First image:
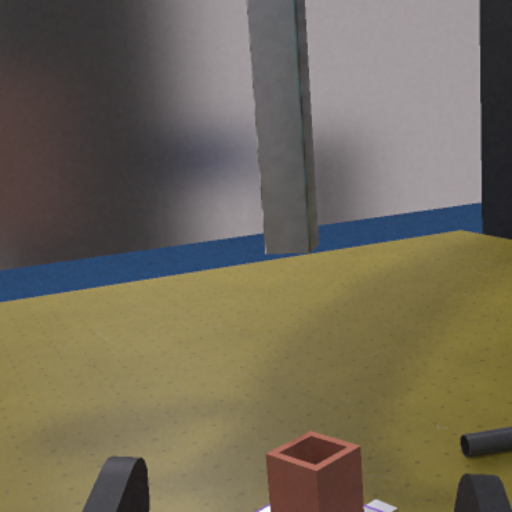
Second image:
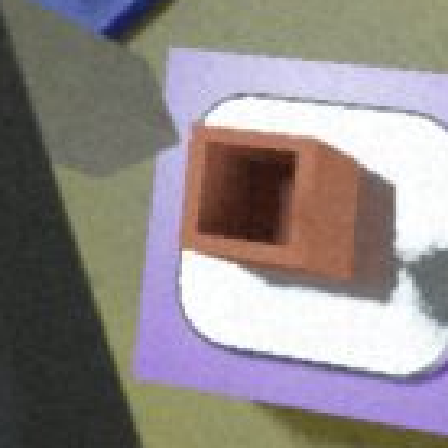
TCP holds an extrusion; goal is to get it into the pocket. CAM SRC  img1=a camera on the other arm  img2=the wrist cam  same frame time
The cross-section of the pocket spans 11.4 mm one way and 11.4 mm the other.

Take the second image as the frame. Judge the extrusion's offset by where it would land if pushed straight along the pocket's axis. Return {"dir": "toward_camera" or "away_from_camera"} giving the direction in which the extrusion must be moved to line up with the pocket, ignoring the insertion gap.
{"dir": "toward_camera"}
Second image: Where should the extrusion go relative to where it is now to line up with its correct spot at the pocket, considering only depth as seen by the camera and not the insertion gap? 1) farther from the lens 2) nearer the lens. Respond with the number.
2
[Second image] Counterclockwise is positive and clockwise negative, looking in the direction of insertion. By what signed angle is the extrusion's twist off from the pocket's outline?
+30°
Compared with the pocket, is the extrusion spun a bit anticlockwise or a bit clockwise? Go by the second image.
anticlockwise
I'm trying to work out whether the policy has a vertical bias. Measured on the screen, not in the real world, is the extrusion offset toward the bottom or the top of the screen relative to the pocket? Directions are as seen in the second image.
Top
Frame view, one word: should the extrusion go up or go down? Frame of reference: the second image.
down
